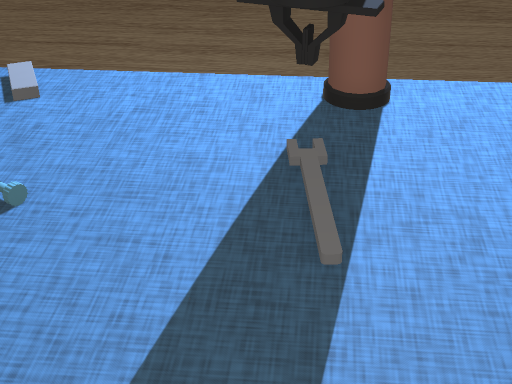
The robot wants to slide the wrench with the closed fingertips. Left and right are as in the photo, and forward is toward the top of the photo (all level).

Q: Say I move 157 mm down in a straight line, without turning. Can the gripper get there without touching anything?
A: Yes
